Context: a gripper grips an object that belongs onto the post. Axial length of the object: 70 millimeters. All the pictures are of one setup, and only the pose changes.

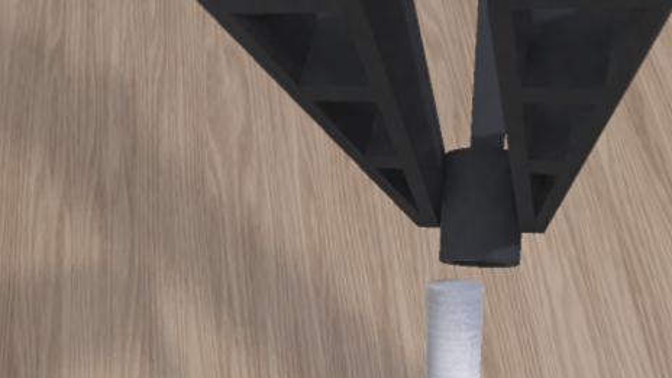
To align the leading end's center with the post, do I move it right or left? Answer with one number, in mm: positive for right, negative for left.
-4.8

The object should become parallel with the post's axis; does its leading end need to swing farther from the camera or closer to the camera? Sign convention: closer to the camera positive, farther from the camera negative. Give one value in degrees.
-16

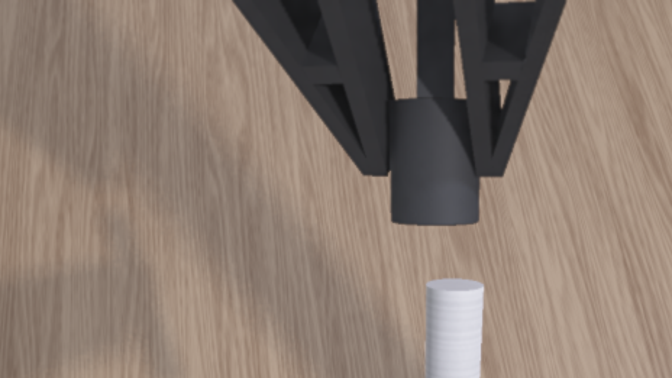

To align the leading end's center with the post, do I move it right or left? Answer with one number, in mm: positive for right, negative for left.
4.1

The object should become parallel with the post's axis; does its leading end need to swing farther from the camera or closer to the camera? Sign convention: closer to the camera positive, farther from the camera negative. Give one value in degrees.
-3

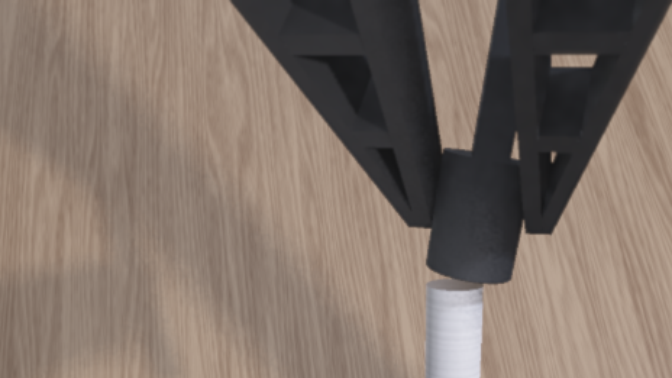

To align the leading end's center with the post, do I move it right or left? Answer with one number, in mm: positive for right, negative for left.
-2.6

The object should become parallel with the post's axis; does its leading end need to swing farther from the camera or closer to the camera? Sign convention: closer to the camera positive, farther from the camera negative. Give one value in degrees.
2

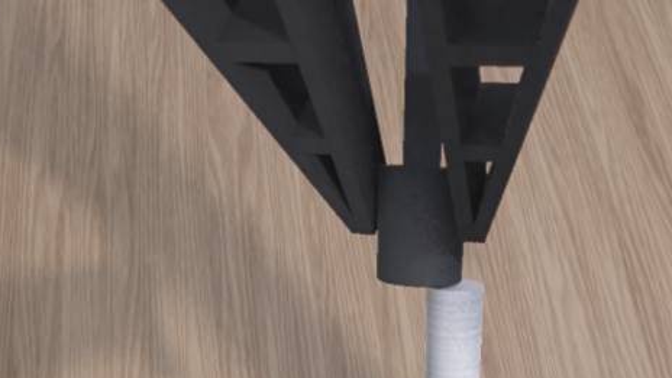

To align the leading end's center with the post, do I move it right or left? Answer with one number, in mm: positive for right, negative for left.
7.1

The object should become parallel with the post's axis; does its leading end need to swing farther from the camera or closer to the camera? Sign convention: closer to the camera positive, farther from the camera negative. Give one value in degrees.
-2

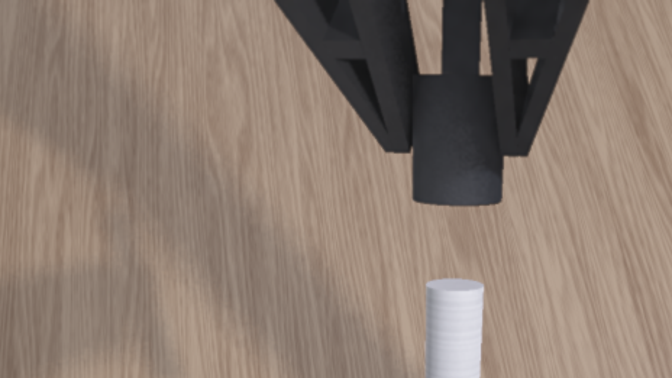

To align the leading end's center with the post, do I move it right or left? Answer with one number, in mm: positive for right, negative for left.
0.0

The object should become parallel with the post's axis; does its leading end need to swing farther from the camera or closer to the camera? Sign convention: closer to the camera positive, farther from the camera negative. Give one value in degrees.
0

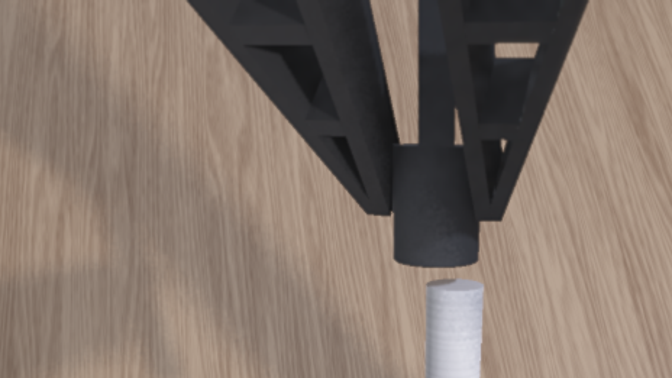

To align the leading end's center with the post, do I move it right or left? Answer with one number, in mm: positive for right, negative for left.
3.8

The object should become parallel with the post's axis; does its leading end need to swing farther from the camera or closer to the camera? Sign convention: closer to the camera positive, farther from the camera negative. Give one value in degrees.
0

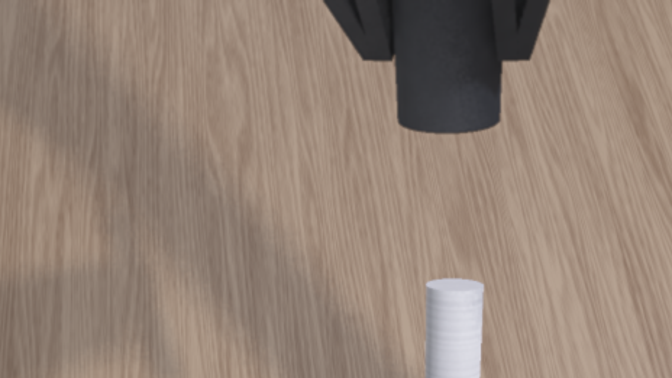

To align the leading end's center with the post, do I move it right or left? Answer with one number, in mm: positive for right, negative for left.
1.8

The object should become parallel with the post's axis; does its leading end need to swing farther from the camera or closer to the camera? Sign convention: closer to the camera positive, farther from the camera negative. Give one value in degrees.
12

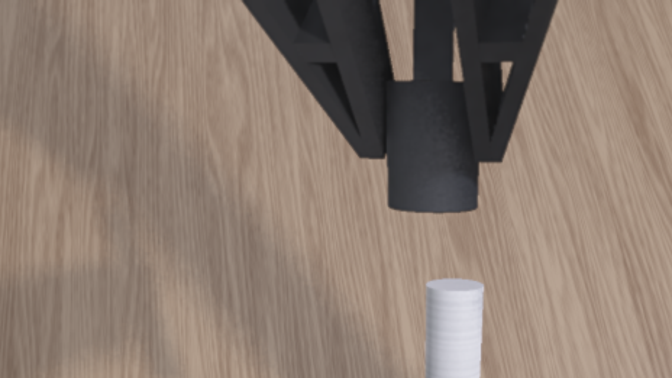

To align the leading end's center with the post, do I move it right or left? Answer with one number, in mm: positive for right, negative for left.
4.6

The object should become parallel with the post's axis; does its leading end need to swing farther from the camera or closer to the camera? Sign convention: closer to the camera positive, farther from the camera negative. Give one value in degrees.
0
